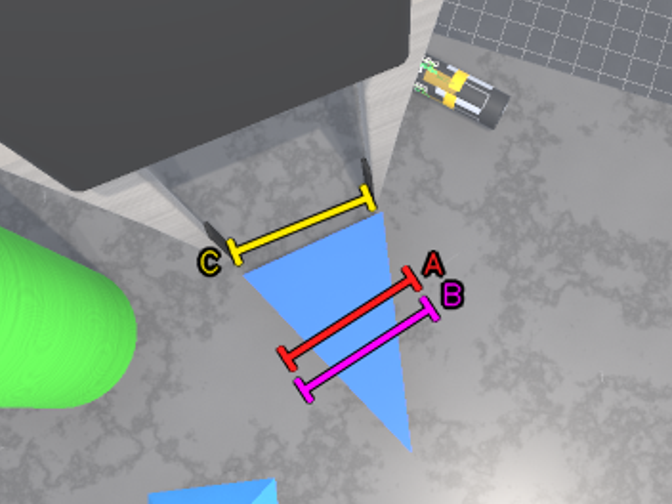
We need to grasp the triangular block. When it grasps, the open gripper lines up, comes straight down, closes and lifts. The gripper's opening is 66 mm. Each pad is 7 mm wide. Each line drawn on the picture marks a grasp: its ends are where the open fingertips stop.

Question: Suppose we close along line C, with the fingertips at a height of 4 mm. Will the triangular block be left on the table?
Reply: Yes.
